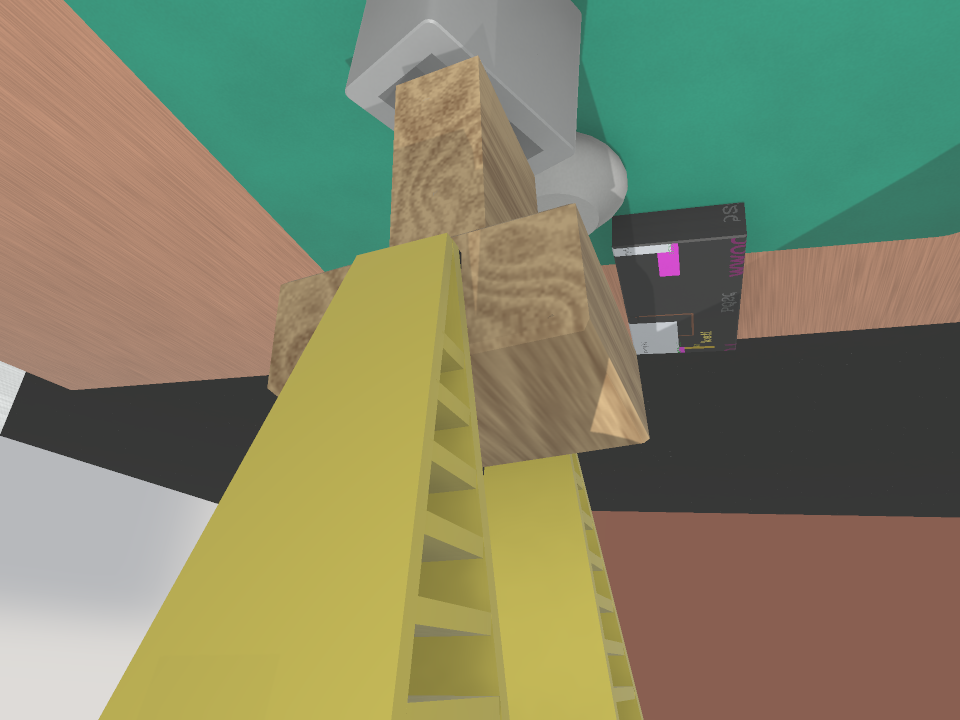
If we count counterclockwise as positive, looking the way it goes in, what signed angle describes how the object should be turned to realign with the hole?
22.5°

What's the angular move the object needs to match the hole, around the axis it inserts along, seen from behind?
22.5 degrees counterclockwise

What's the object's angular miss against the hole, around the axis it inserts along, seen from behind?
22.5 degrees clockwise

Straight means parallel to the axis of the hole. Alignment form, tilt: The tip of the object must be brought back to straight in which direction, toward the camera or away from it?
The tip must be brought back 3.8° toward the camera.

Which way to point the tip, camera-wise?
Toward the camera.

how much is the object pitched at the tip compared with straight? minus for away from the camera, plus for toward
-3.8°

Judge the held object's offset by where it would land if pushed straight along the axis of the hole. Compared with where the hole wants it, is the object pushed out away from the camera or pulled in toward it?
Pulled in

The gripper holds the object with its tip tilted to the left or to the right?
The tip is tilted to the left.

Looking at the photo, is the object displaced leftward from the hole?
No
